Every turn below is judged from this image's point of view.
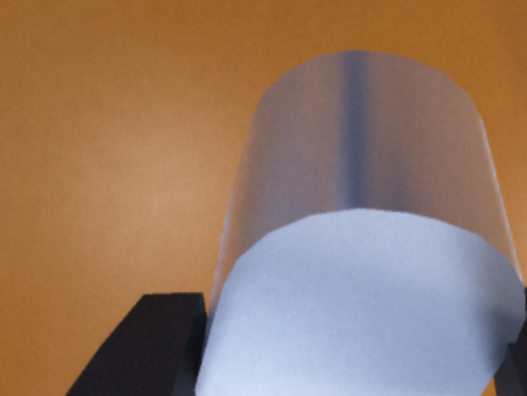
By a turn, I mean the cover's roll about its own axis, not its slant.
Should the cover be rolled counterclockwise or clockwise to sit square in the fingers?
counterclockwise
